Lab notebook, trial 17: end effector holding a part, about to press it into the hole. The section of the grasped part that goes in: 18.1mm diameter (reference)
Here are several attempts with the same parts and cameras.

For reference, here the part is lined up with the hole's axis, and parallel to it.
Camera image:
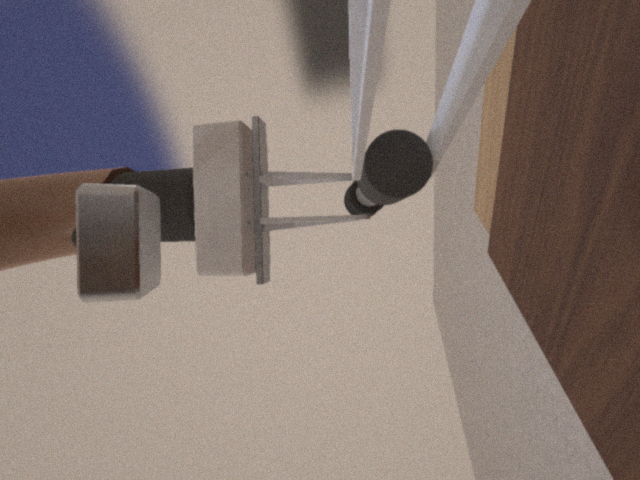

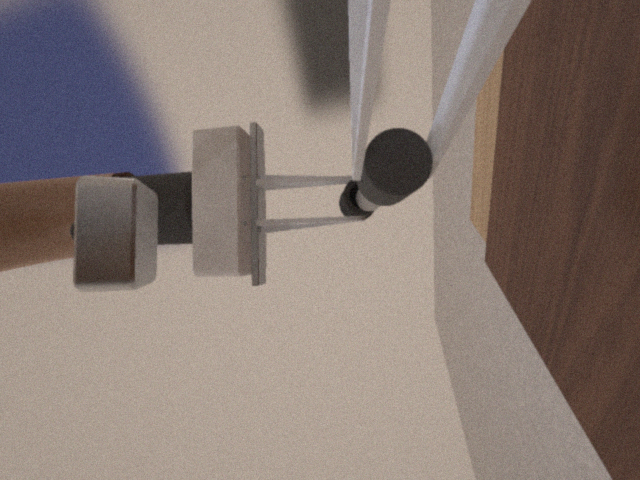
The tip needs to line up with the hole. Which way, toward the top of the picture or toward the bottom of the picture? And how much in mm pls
4 mm up
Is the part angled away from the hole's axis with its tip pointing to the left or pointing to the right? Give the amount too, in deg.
0 degrees
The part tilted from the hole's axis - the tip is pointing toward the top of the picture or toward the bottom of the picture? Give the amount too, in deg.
0 degrees
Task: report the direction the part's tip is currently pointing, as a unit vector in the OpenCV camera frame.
[0.03, 0.04, 1.00]
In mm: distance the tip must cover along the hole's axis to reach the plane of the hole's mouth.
Unclear when looking along the axis: roughly 5 to 27 mm. A side view would help.
